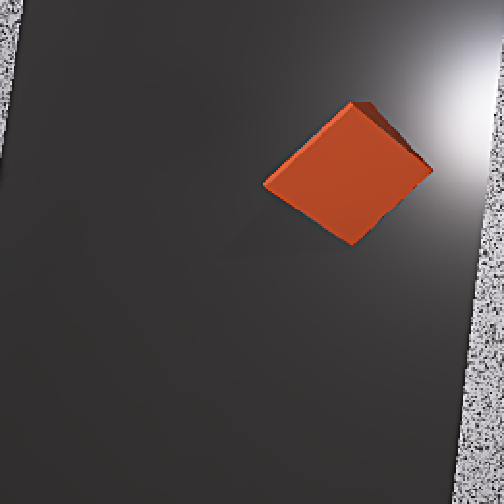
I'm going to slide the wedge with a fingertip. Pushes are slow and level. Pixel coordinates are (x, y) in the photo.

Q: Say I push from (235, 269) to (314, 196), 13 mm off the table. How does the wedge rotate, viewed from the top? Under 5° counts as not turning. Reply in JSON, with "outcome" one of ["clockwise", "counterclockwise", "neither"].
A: {"outcome": "neither"}
